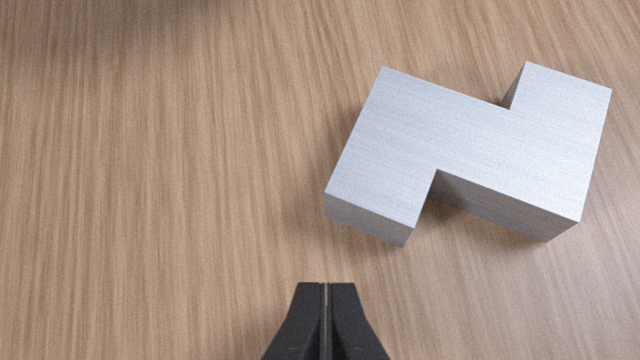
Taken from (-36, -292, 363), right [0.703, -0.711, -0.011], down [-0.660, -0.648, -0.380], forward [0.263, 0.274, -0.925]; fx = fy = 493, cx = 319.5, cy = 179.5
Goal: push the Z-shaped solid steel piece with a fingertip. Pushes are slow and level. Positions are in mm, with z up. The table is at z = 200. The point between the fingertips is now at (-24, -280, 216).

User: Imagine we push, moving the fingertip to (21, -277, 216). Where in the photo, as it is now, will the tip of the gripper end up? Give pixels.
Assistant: (418, 205)

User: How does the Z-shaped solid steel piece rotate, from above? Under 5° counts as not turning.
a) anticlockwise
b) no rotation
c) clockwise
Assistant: b

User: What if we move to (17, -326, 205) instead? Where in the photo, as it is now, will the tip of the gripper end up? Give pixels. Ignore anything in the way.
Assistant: (527, 333)
